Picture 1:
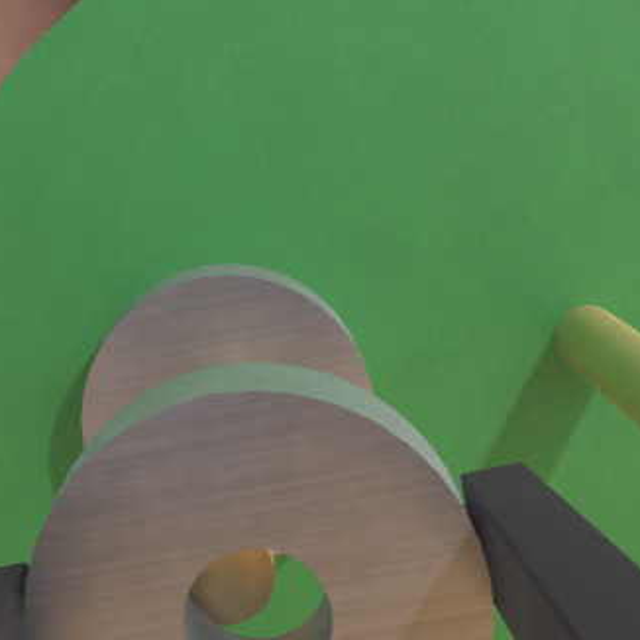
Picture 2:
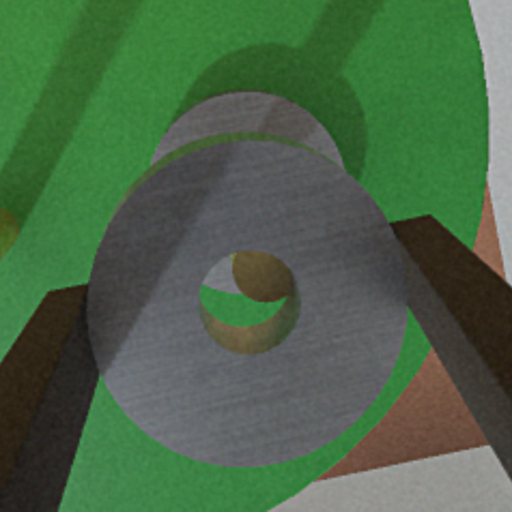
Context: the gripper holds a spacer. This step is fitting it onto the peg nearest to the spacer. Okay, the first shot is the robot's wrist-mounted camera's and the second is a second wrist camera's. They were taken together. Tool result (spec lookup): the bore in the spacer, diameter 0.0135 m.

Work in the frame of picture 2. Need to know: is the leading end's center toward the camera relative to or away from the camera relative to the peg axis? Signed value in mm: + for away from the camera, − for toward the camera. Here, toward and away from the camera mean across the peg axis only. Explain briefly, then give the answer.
Picture 2: leading end at (243, 279), peg at (266, 268)
Picture 1: leading end at (259, 572), peg at (225, 577)
Let g be the gap along the axis, d the offset away from picture 2's camera, and s the offset to the right in picture 2
s ≈ -3.5 mm
In picture 2 it looks 0.6 mm out along the axis: 0.31 g + 0.95 d + 0.04 s = 0.6
In picture 1 it looks -0.5 mm out along the axis: 0.43 g - 0.88 d + 0.2 s = -0.5
Solving: g = 1.2 mm, d = 0.4 mm
Answer: 0.4

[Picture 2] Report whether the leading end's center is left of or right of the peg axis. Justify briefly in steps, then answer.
Leading end at (243, 279), peg at (266, 268)
Gap along the axis ≈ 1.2 mm
Pushed straight on, it lands at (243, 276)
Its miss has a component of 24.1 px left
Scale that way ≈ 6.95 px/mm
Offset = 24.1 / 6.95 = 3.5 mm
Answer: left

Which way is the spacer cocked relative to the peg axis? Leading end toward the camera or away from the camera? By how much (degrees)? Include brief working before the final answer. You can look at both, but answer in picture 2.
If it were straight, the spacer would be seen about 19° from end-on
It's seen about 19° from end-on
Its rear end leans 19 - 19 = 0°
Answer: 0 degrees

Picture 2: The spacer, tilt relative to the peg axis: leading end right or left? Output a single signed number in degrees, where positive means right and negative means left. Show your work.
Leading end at (243, 279)
10 mm back along its center line: (250, 304)
If it were straight, that would be at (247, 305)
The difference has a component of 2.7 px right
At about 7.75 px/mm, that's 2.7 / 7.75 = 0.3 mm
Its rear end leans asin(0.3 / 10) = 2° that way, so its leading end points left
Answer: -2

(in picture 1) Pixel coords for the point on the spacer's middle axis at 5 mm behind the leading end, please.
(258, 597)

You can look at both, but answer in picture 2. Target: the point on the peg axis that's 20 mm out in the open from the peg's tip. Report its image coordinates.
(280, 322)

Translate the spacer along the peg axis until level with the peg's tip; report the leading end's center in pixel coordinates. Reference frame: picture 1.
(258, 567)

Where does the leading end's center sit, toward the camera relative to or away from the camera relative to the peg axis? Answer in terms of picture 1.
toward

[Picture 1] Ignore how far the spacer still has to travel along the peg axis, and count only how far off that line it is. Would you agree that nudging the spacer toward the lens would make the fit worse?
Yes
